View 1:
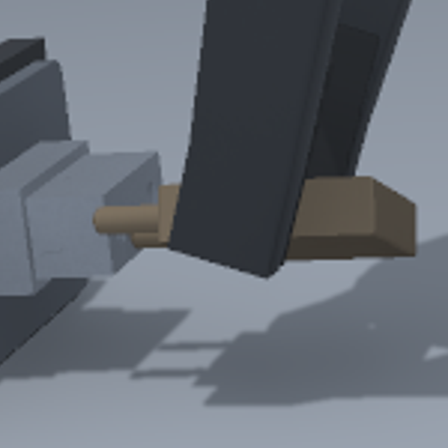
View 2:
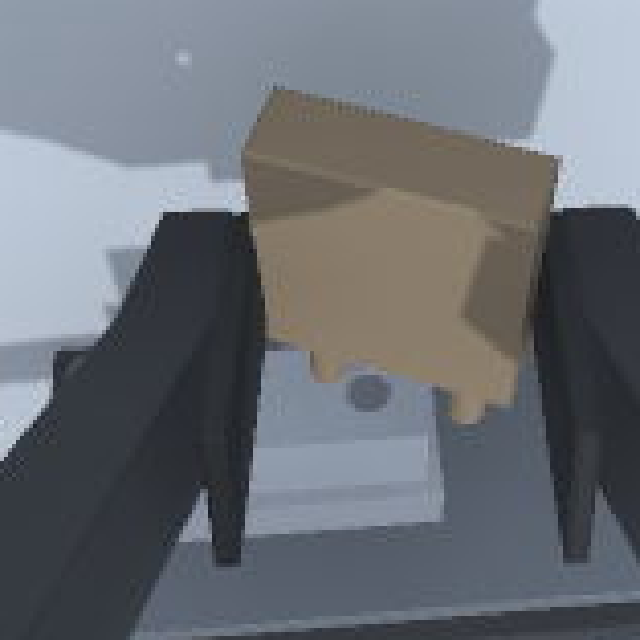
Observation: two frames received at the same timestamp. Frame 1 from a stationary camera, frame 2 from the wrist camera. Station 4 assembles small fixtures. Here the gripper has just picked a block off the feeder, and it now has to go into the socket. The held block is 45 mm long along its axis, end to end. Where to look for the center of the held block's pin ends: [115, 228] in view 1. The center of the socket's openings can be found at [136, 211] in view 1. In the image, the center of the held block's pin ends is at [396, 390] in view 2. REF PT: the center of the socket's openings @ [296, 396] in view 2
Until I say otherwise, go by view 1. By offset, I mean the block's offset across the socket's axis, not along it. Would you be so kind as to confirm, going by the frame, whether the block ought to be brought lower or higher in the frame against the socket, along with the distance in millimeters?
Higher, 2.5 mm
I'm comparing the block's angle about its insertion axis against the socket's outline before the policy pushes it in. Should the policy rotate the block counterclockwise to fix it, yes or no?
Yes.
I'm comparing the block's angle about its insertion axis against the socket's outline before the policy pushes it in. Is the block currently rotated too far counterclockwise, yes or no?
No.
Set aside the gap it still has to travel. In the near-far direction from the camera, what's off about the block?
It's too near the camera.
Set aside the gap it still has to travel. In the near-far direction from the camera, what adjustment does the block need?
Move it farther from the camera.
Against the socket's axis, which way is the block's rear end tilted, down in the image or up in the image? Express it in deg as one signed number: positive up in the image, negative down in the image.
-0.2
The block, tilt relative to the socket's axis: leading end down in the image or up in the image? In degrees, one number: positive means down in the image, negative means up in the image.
-0.2
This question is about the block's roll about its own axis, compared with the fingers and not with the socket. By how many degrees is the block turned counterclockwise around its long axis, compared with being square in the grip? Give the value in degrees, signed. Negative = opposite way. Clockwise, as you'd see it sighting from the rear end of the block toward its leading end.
-18.1
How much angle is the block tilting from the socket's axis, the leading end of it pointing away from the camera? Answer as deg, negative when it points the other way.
0.6
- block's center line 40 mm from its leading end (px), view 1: [361, 218]
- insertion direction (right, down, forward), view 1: [-0.99, 0.04, 0.13]
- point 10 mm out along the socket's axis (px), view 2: [291, 354]
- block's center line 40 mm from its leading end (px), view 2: [400, 189]
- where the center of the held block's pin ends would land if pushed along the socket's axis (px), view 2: [396, 391]
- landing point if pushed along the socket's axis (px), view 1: [113, 228]
